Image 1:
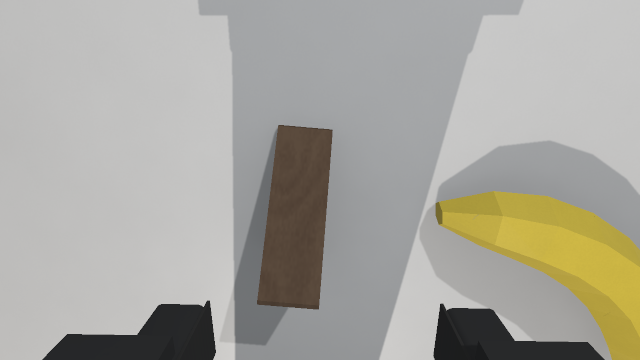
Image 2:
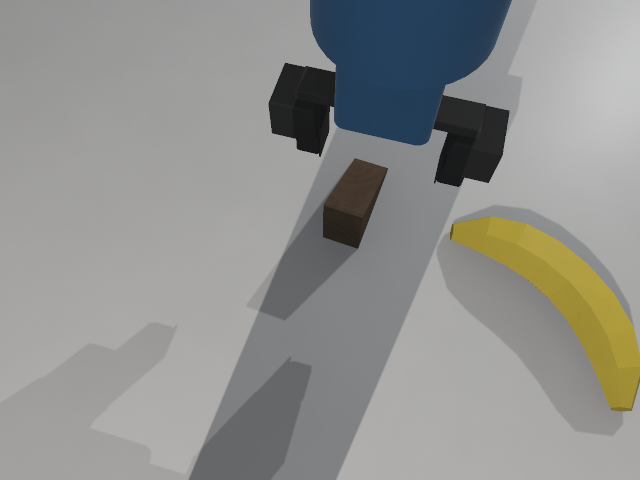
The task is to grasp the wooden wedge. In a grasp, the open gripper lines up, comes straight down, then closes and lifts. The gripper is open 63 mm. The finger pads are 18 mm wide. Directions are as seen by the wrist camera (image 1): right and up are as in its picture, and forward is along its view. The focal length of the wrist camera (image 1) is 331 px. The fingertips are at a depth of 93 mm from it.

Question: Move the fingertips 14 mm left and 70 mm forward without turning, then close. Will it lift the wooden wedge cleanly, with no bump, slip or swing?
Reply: Yes

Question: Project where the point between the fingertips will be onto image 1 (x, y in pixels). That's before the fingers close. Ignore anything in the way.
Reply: [294, 264]

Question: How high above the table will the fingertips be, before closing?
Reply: 9 mm
